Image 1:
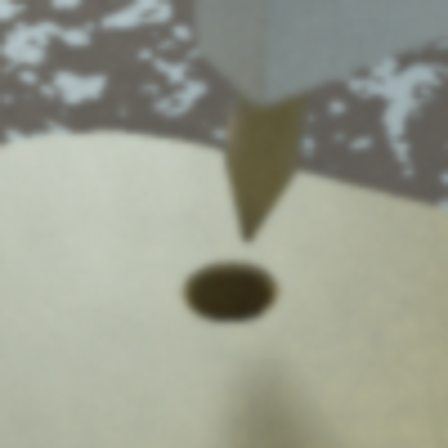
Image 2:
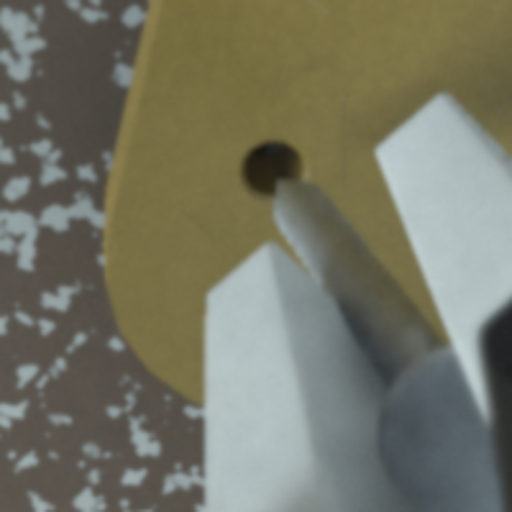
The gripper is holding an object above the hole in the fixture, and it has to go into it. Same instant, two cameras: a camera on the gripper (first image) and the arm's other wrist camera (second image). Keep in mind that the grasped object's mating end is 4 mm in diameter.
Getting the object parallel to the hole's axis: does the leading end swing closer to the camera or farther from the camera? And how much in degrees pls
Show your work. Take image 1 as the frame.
If it were straight, the object would be seen about 51° from end-on
It's seen about 44° from end-on
Its back end leans 51 - 44 = 7° closer to the camera, so its leading end points farther from the camera
So: closer, 7°
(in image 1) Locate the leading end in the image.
(247, 238)
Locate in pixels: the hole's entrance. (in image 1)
(230, 291)
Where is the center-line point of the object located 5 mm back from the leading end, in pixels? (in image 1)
(259, 173)
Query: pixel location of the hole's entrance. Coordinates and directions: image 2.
(274, 171)
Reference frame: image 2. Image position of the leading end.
(281, 182)
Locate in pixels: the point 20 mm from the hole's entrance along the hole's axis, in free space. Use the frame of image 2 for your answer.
(311, 312)
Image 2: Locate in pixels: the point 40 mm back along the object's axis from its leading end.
(464, 430)
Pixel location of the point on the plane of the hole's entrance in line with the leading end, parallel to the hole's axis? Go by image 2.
(275, 159)
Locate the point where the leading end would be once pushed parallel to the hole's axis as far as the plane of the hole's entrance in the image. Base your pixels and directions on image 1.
(248, 294)
